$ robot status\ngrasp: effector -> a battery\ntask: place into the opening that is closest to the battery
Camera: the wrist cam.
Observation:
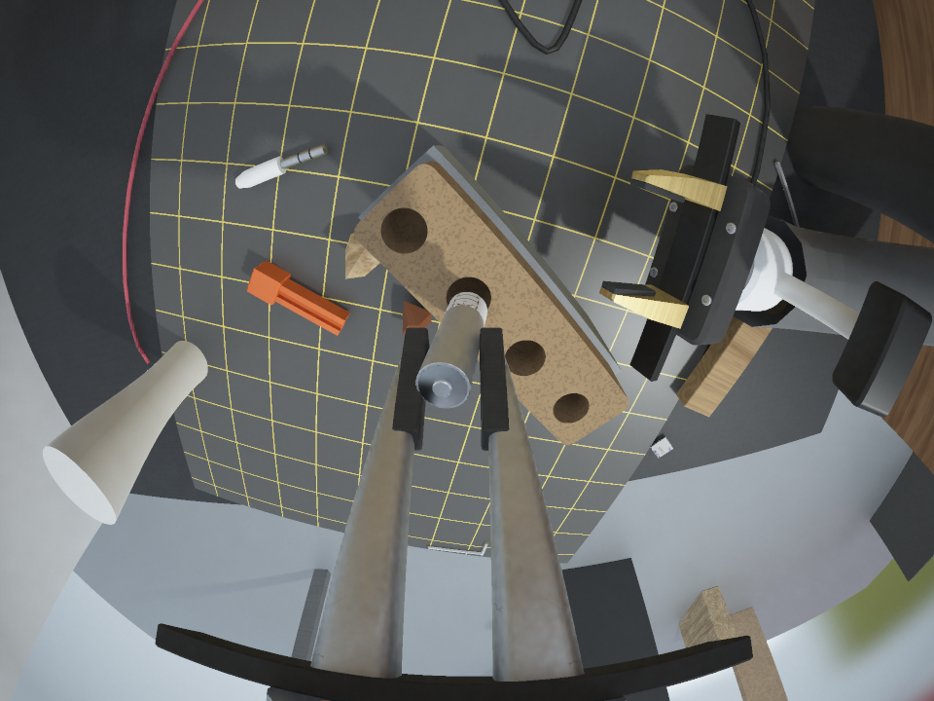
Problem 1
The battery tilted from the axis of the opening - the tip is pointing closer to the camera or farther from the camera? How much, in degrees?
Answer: Closer, 0.2 deg

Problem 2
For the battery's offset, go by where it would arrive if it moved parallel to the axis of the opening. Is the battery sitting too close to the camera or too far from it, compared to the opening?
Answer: Too far

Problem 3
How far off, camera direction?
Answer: 3.4 mm too far from the camera.

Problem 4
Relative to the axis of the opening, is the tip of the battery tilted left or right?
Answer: Right

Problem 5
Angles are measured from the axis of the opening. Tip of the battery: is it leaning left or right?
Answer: Right.

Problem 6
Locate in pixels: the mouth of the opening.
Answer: (468, 298)

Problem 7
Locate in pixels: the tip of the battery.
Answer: (467, 309)

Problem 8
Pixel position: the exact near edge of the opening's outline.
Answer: (468, 276)

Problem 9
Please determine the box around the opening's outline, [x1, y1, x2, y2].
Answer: [446, 277, 491, 318]

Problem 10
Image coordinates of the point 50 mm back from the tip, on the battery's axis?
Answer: (442, 387)

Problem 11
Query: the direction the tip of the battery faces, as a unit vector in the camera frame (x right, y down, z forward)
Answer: [0.13, -0.48, 0.87]

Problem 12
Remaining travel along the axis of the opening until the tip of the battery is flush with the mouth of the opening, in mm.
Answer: 2.9 mm

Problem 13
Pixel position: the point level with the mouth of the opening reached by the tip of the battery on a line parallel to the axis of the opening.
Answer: (467, 306)
